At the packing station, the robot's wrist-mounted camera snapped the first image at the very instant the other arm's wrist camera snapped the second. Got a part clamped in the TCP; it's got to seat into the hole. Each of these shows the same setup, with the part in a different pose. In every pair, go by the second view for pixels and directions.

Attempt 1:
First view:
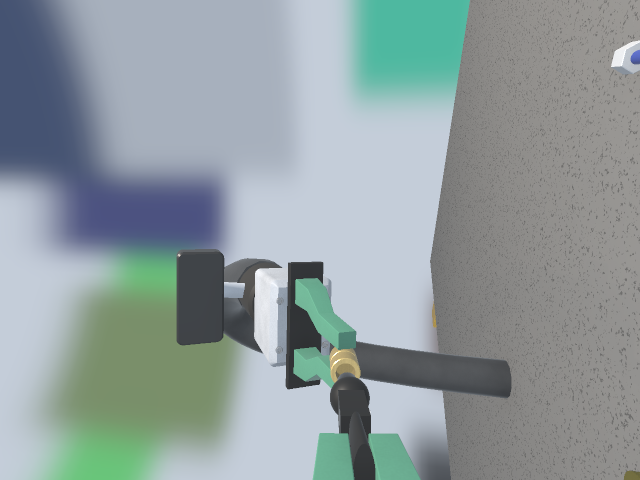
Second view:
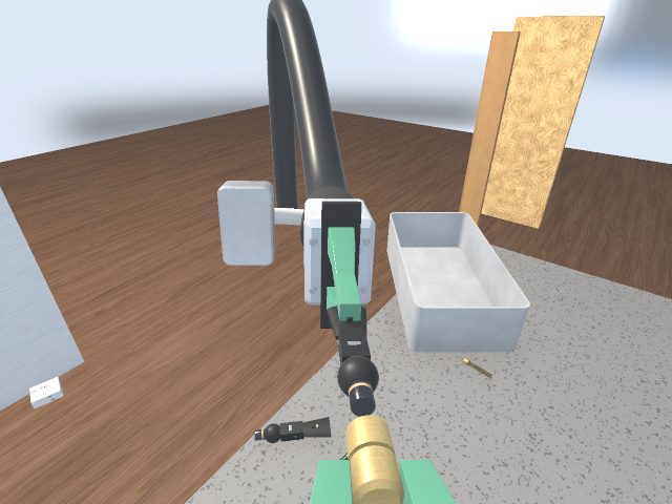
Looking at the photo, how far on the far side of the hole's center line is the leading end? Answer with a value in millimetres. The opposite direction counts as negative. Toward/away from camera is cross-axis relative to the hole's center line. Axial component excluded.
0.0
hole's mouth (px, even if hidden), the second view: [367, 431]
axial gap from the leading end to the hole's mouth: 10.4 mm

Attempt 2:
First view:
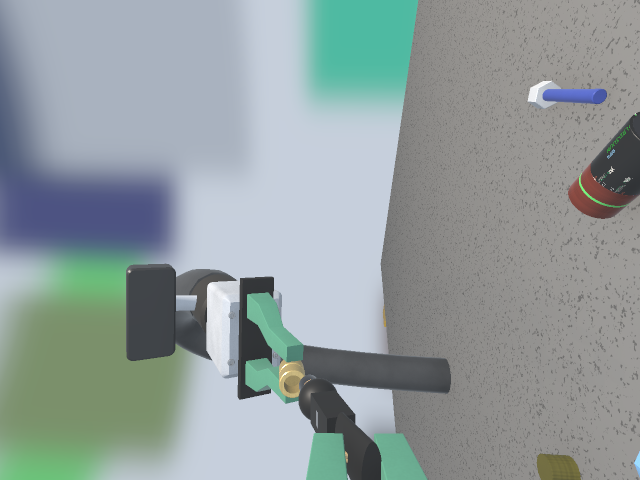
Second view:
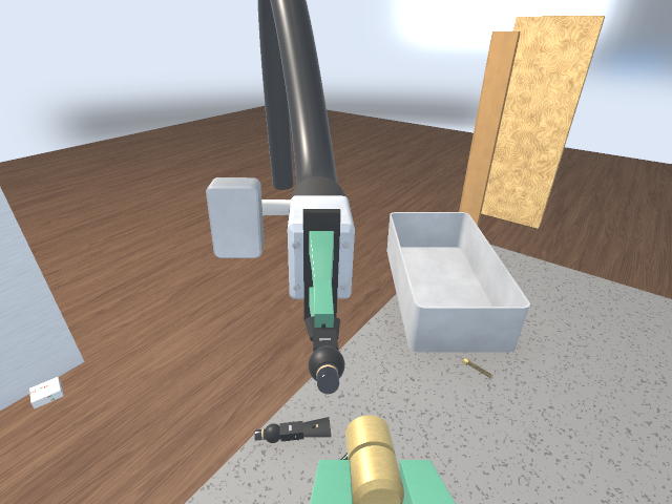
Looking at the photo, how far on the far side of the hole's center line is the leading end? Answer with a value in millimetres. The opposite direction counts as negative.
4.1
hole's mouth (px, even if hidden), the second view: [367, 431]
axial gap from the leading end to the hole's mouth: 28.9 mm

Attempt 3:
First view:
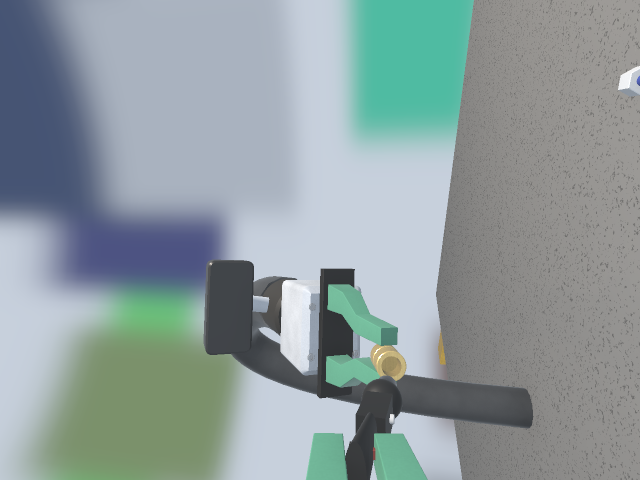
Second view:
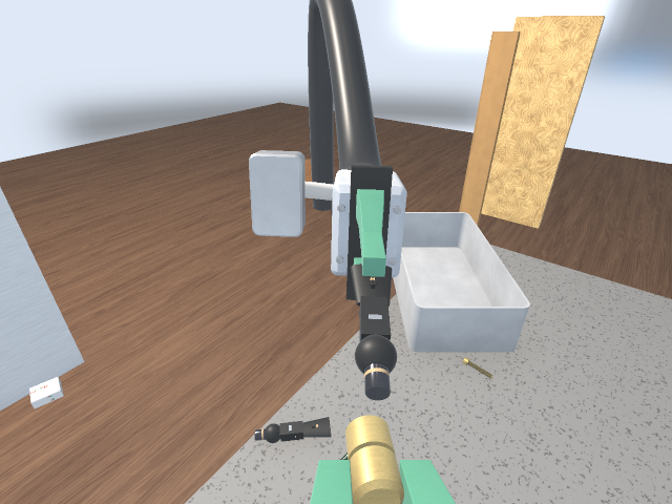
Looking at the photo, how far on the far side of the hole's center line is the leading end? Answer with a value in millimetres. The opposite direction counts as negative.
-3.2
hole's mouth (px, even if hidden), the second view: [367, 431]
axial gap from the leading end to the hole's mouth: 12.1 mm

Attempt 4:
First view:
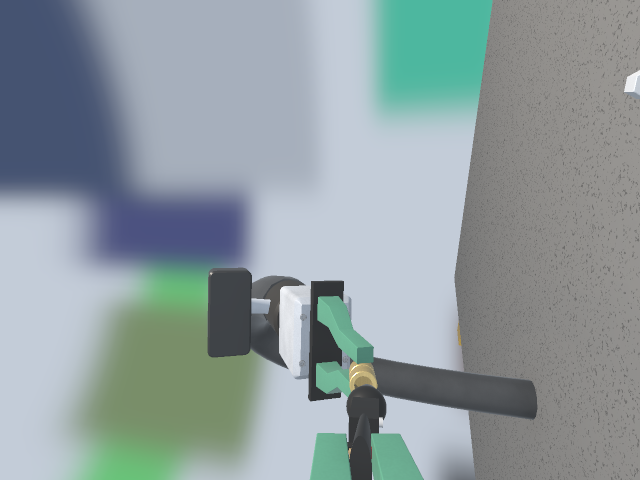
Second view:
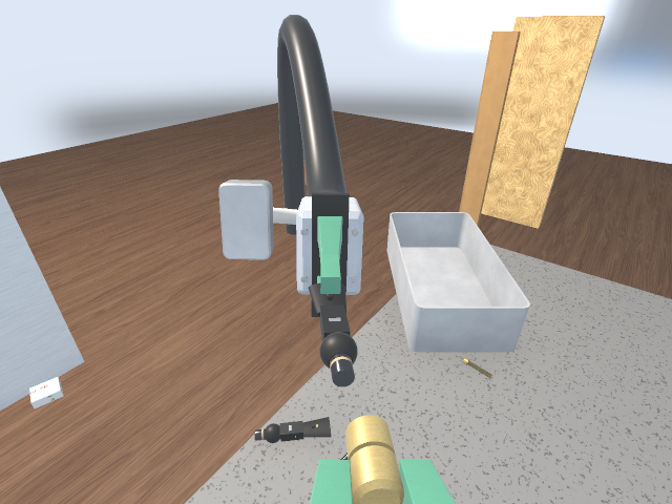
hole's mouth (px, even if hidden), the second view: [367, 431]
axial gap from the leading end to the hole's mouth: 26.0 mm

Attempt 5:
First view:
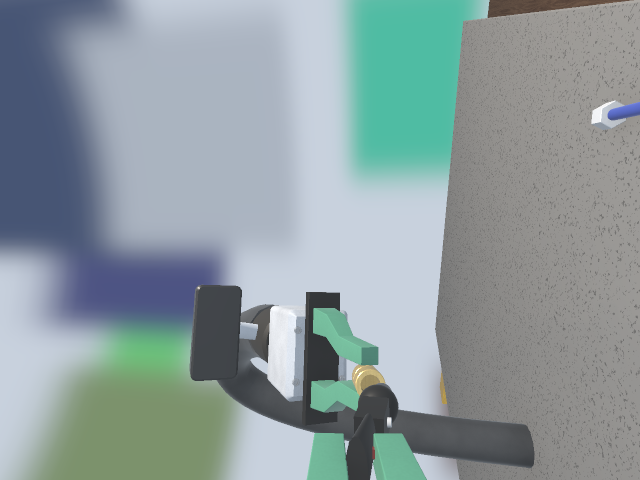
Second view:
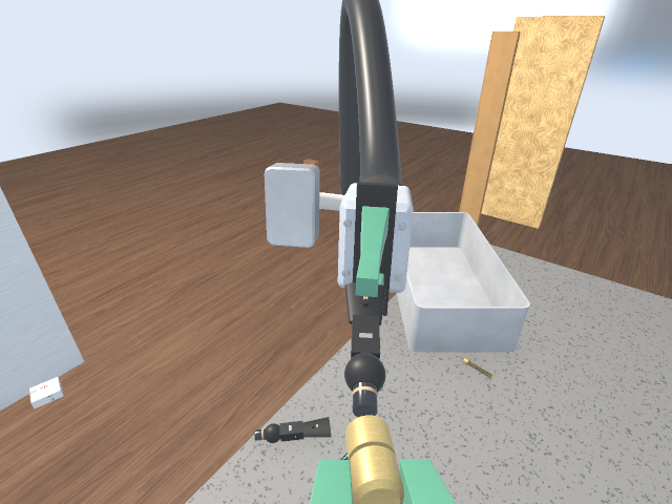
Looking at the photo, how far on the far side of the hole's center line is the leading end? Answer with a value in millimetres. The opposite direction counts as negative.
3.7
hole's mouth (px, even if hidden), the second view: [367, 431]
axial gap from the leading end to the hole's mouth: 11.8 mm

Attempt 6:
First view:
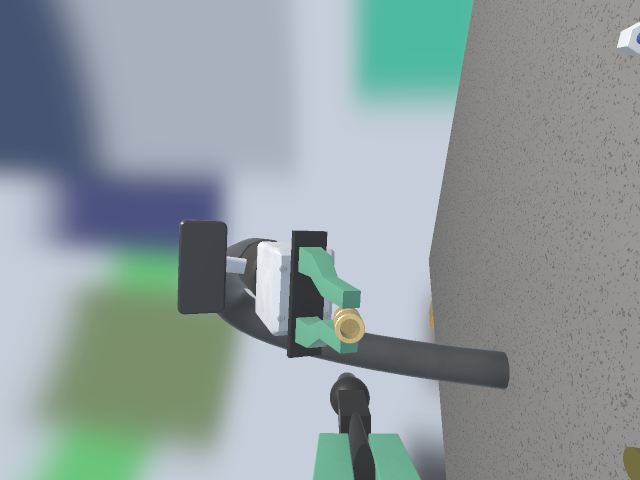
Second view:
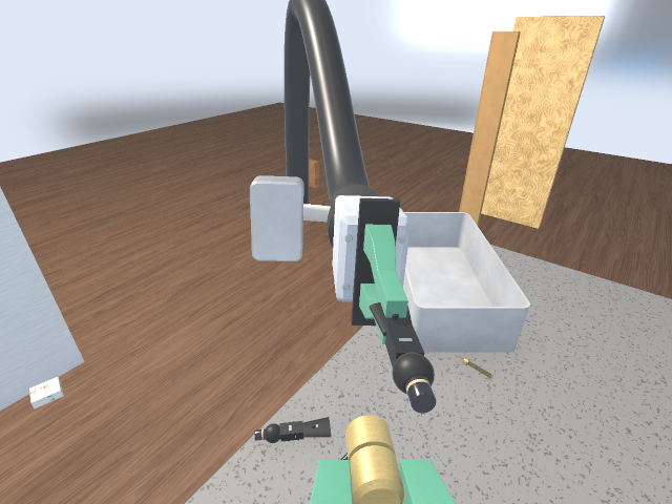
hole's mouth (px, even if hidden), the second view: [367, 431]
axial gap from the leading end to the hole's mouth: 9.8 mm
